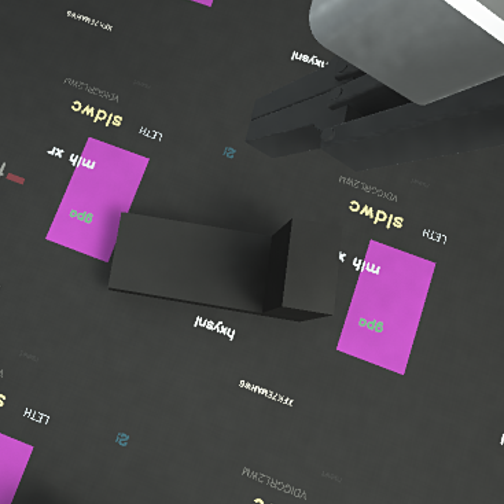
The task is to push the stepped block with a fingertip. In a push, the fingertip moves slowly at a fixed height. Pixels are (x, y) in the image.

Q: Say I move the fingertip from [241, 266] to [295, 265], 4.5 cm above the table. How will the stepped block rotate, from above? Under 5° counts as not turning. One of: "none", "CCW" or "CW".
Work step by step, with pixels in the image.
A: In the image, it goes mostly right.
The center of mass is at [245, 268]. Projected to the push's height, it's at [254, 261].
The push's line passes through the center of mass.
Pushing right, through the center of mass, slides it with almost no turn.
Answer: none
